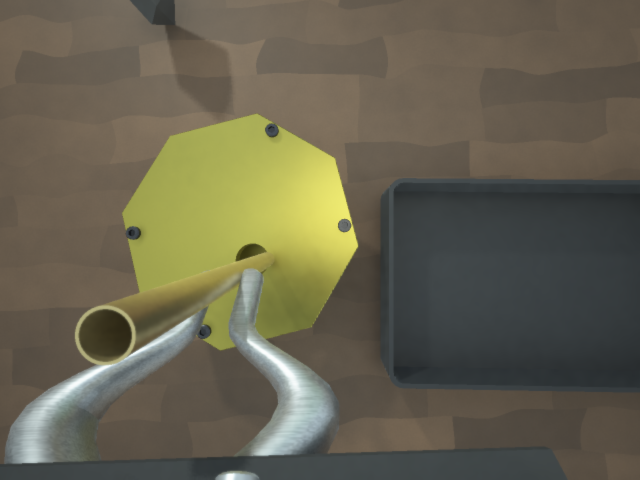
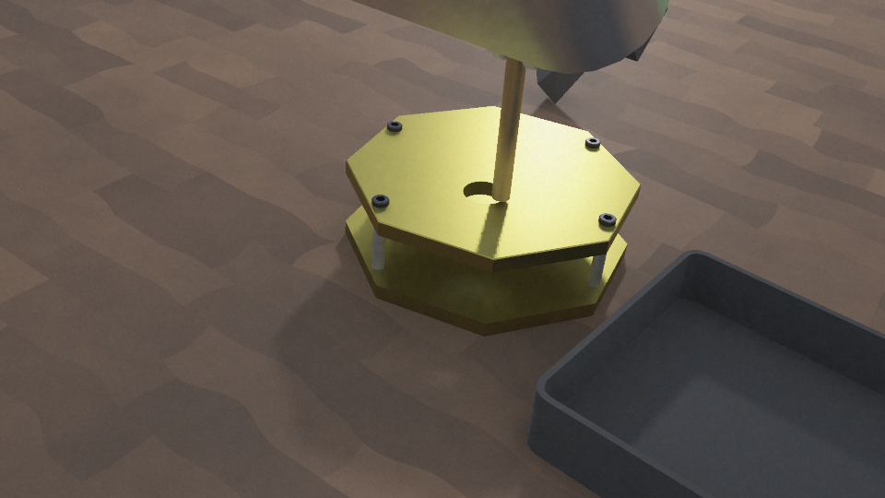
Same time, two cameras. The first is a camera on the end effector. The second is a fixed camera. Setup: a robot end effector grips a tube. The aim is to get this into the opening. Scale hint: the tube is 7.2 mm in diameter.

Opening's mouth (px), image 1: (252, 260)
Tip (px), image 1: (267, 259)
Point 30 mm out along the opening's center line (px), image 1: (232, 262)
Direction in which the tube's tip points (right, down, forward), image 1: [-0.01, 0.00, 1.00]
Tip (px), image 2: (500, 196)
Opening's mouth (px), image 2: (484, 192)
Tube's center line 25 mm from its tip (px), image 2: (507, 141)
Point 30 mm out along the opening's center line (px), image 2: (491, 124)
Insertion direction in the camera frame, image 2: [-0.07, 0.81, 0.58]
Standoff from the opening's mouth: 1.4 mm
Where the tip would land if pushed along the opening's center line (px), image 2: (500, 199)
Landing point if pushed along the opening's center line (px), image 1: (267, 259)

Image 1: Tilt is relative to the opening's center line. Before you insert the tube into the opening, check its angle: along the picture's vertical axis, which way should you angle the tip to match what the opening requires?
Down

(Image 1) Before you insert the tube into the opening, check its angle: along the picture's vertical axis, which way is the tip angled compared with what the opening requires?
Up

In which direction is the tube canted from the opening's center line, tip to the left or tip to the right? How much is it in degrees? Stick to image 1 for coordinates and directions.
2° left

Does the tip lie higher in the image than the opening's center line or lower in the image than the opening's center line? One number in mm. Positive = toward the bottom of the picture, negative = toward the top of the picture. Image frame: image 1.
-0.4
